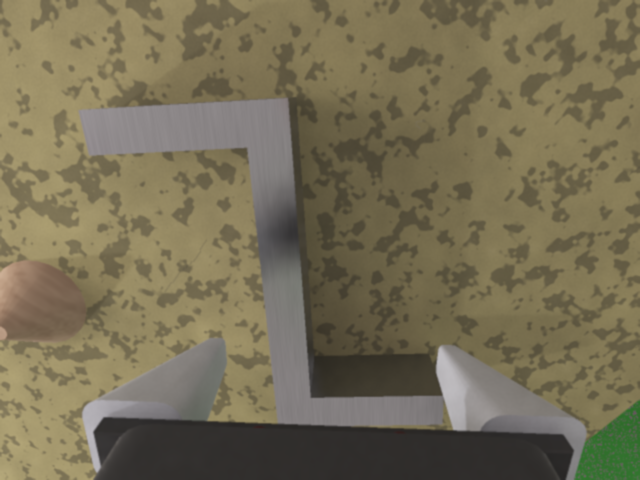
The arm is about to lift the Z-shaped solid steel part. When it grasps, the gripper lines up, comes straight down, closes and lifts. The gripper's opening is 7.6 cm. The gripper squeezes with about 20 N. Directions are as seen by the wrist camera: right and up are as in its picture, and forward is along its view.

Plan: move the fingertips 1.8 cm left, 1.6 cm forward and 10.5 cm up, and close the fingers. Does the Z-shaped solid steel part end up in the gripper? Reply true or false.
false

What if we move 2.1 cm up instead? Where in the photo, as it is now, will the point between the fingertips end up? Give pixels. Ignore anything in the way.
(330, 297)

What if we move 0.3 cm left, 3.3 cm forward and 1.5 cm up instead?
(321, 299)
